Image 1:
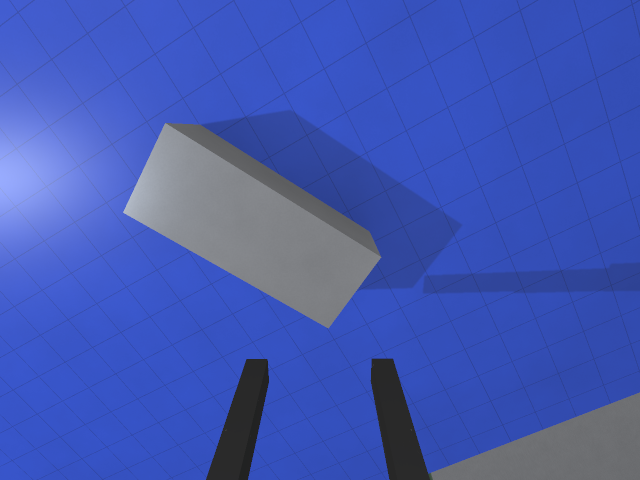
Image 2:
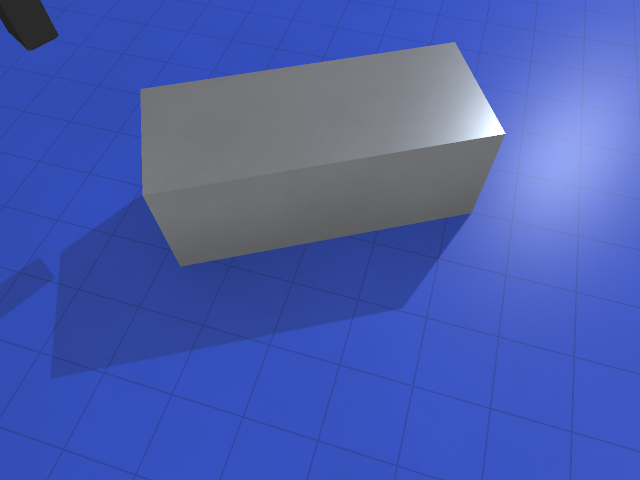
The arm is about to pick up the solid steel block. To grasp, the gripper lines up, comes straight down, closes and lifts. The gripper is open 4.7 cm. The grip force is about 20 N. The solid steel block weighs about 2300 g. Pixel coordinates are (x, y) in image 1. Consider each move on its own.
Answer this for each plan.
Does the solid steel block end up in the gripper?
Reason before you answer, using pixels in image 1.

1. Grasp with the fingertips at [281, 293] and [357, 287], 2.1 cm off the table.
Way in: clear.
The fingers overlap it by 2.6 cm from their tips.
They meet a corner or a slope.
That's too steep for friction to hold.
Answer: No

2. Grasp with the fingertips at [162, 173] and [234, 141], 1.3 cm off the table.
Way in: a finger hits the solid steel block at [134, 189].
Answer: No
